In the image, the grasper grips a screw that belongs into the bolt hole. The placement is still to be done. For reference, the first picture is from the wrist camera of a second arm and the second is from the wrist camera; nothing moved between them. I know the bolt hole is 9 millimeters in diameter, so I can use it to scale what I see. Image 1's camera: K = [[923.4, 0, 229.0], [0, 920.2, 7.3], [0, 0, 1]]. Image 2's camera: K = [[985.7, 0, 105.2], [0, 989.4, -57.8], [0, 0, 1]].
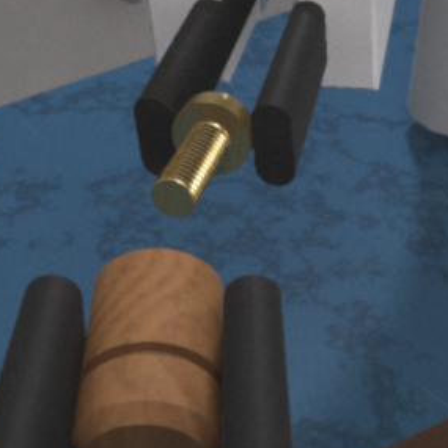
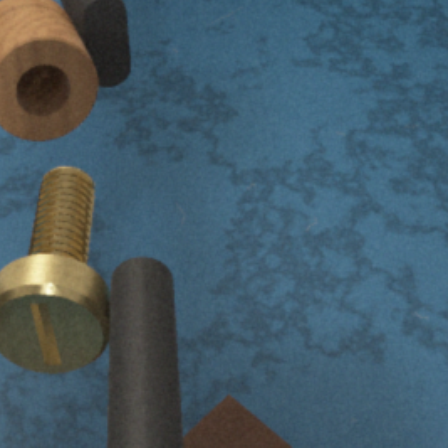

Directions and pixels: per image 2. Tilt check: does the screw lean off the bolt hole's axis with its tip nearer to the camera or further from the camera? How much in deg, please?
Nearer, 8 degrees
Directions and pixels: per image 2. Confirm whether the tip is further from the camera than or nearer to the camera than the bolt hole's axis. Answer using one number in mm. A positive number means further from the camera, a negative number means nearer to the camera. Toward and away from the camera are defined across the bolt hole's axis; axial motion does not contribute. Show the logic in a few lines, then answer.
Image 2: tip at (68,186), bolt hole at (43,90)
Image 1: tip at (172,198), bolt hole at (159,290)
Let g be the gap along the axis, d the offset away from image 2's camera, and s the offset to the right in image 2
s ≈ -1.3 mm
In image 2 it looks 13.8 mm out along the axis: 0.42 g + 0.91 d + 0.01 s = 13.8
In image 1 it looks 14.6 mm out along the axis: 0.78 g - 0.63 d + 0.05 s = 14.6
Solving: g = 22.6 mm, d = 4.7 mm
So: 4.7
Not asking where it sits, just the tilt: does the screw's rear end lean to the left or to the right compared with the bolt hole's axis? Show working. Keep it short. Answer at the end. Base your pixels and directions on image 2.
Tip at (68,186)
20 mm back along its center line: (51,297)
If it were straight, that would be at (95,265)
The difference has a component of 52.6 px to the left
At about 8.19 px/mm, that's 52.6 / 8.19 = 6.4 mm
Its rear end leans asin(6.4 / 20) = 19° that way, so its tip points to the right
So: Left
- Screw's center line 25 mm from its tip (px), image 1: (218,127)
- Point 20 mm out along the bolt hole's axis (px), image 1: (167,189)
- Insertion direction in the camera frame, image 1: [0.00, 0.55, -0.83]
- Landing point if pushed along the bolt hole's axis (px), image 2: (44,118)
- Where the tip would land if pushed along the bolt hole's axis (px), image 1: (164,313)
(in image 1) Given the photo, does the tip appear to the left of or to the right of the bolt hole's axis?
Right
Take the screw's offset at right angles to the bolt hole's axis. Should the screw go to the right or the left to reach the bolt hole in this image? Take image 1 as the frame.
The left
